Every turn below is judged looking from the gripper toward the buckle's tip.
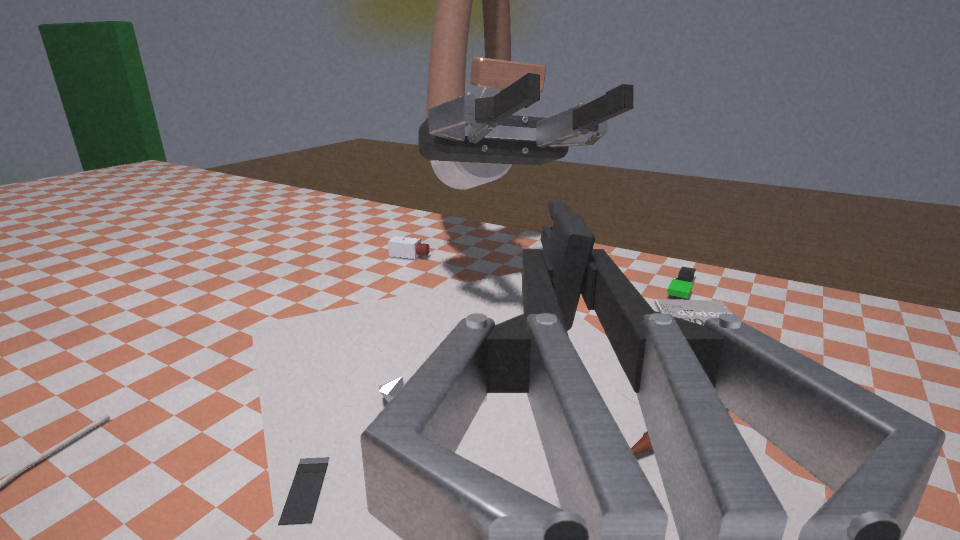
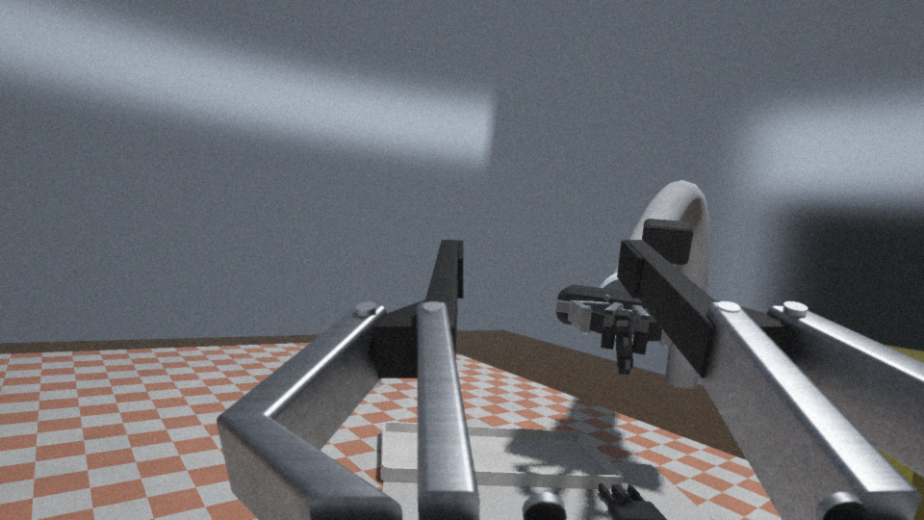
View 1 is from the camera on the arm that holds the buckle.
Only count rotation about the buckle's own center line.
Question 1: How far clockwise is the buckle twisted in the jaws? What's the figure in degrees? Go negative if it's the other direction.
10
